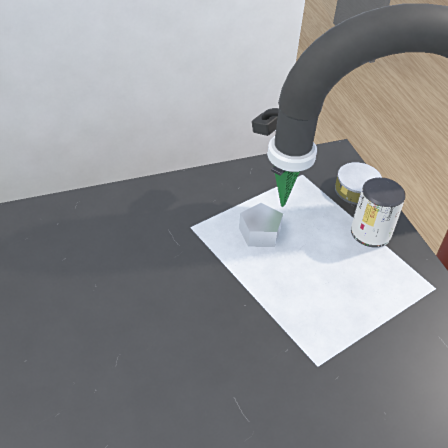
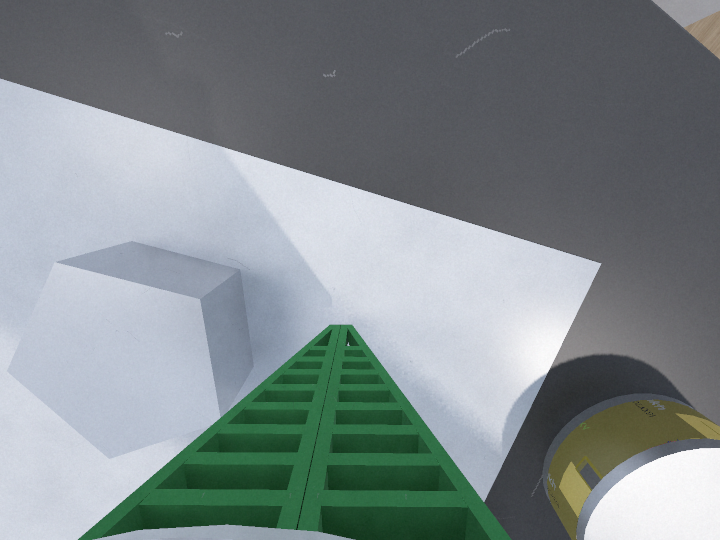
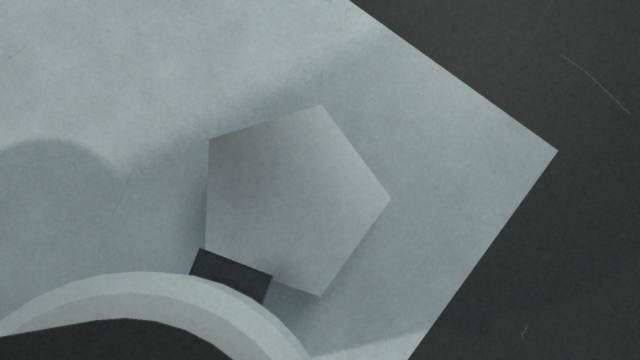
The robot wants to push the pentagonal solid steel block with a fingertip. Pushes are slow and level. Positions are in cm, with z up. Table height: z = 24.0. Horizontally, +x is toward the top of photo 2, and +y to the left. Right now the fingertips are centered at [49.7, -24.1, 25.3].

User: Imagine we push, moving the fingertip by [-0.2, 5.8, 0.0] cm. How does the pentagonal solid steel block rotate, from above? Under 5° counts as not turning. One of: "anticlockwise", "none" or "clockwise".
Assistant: none

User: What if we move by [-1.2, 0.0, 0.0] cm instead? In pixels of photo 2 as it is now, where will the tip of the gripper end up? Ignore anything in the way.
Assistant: [341, 355]
